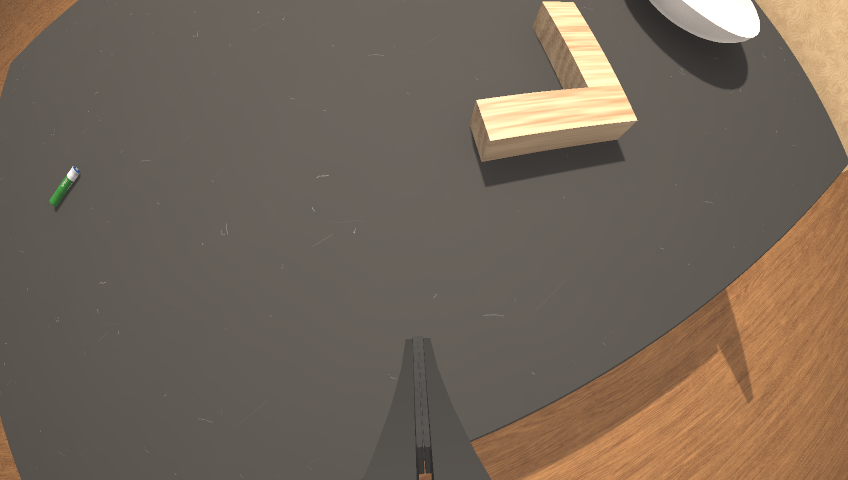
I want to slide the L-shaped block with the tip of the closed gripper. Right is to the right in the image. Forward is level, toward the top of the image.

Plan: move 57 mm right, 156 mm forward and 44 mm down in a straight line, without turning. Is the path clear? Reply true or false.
true
